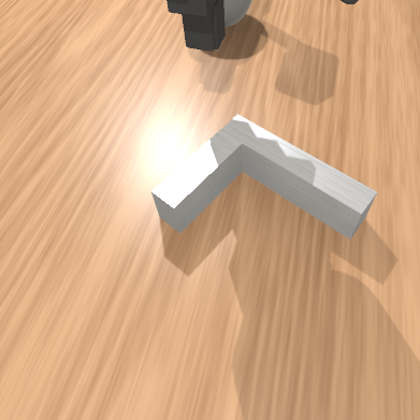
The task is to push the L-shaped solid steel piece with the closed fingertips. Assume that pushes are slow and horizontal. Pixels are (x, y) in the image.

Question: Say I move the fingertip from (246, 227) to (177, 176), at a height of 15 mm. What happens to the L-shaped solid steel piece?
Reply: It slides, and turns clockwise by about 25° (seen from above).
